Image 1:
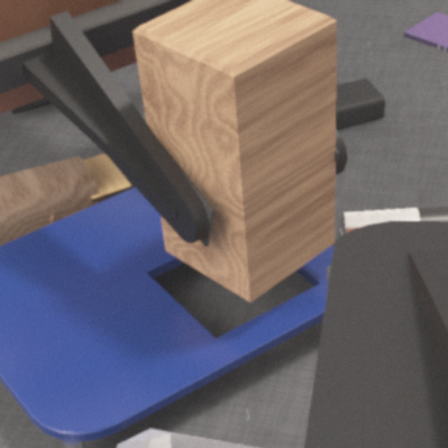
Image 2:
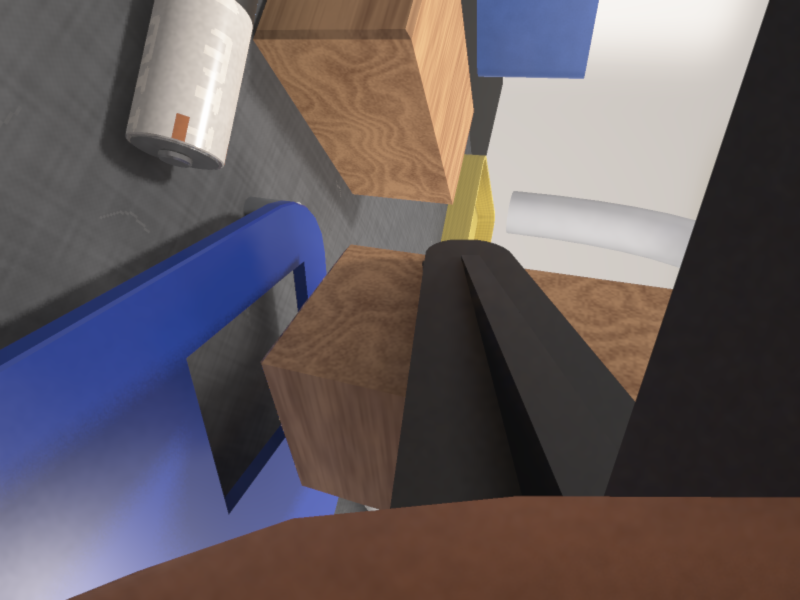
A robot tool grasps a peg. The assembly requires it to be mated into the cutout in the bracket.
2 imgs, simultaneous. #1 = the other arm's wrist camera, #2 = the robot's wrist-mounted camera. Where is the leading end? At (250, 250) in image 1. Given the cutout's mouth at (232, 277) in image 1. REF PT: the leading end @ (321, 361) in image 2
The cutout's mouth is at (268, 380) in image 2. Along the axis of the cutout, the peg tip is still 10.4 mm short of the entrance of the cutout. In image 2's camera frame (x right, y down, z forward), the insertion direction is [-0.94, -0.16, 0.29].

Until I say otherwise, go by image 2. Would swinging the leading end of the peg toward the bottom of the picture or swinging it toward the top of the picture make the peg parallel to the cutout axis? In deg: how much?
0°
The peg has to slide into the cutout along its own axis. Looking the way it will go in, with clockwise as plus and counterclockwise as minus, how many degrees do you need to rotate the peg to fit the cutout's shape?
+10°
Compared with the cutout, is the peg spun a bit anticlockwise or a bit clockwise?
anticlockwise
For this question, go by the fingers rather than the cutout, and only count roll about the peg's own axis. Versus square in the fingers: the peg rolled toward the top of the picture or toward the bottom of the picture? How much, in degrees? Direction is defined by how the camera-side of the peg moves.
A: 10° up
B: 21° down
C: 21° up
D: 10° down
D
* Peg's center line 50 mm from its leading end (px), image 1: (239, 91)
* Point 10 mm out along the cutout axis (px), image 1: (229, 251)
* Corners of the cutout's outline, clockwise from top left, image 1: (146, 272), (246, 224), (320, 283), (215, 338)
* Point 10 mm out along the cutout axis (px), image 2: (312, 390)
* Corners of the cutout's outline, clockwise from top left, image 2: (186, 358), (304, 261), (317, 393), (228, 515)
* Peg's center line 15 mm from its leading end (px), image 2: (392, 377)
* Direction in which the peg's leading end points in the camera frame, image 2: [-0.94, -0.16, 0.29]
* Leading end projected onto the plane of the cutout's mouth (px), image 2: (275, 351)
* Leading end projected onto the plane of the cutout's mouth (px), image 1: (252, 277)
